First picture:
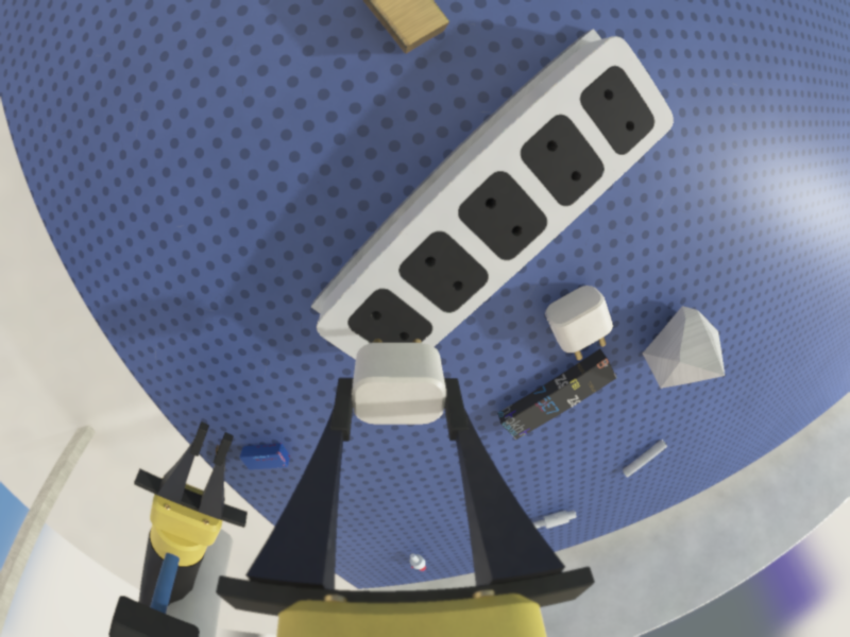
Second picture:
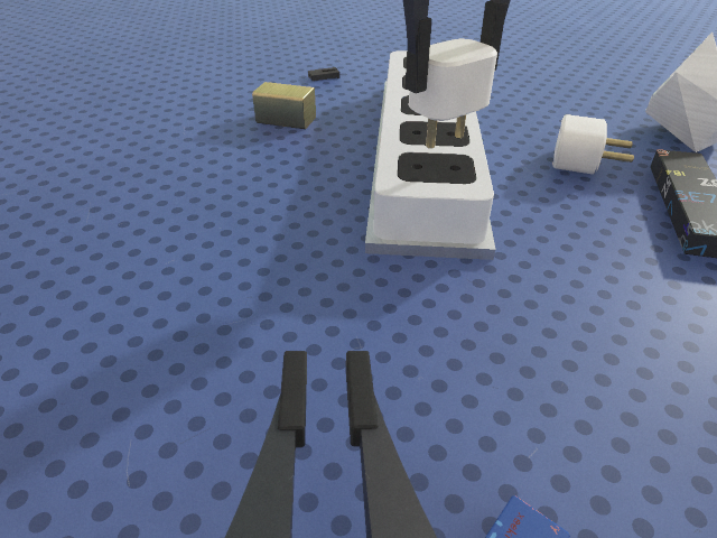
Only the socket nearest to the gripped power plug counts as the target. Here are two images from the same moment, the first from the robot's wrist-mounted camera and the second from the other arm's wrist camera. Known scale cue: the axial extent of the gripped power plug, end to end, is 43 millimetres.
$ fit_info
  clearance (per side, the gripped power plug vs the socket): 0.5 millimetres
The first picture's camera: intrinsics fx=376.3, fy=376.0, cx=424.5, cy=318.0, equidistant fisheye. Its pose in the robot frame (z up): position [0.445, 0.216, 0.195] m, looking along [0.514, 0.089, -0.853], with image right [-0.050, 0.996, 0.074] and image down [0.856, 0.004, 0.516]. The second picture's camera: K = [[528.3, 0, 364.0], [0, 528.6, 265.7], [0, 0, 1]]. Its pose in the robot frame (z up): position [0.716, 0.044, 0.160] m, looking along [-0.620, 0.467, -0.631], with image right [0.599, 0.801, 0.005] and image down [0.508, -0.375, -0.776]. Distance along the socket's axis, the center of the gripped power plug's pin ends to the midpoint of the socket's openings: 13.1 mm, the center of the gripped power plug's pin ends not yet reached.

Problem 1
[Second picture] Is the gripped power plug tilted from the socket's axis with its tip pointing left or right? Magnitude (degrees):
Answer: 0 degrees
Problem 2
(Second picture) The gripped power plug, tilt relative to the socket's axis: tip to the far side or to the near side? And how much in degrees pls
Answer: 0 degrees
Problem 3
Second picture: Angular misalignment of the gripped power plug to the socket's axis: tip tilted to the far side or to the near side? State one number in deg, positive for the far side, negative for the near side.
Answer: 0
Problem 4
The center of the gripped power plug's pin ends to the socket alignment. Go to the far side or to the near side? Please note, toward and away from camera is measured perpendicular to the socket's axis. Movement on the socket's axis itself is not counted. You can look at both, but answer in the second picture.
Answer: Near side
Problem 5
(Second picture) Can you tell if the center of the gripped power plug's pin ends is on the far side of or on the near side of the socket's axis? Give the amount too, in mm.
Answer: Far side, 1.9 mm
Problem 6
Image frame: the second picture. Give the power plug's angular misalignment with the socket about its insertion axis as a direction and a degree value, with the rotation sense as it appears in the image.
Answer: anticlockwise 40 deg
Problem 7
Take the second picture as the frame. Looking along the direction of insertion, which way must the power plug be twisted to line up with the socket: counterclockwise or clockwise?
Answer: clockwise
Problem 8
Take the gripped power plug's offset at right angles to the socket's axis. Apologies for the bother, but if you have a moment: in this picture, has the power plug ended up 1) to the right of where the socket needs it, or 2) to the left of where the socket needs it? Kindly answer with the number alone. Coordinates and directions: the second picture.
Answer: 1
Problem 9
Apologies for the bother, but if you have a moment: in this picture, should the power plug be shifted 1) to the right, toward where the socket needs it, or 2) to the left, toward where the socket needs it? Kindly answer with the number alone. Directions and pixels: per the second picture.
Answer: 2
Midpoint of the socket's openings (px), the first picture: (390, 326)
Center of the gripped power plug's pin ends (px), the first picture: (397, 341)
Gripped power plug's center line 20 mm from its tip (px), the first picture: (397, 367)
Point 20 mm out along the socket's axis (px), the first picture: (390, 348)
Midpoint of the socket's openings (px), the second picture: (436, 167)
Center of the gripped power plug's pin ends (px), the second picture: (444, 141)
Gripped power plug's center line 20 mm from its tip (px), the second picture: (449, 102)
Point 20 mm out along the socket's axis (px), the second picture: (439, 129)
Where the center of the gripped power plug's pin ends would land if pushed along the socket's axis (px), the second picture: (442, 165)
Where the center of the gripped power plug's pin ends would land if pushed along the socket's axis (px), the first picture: (396, 327)
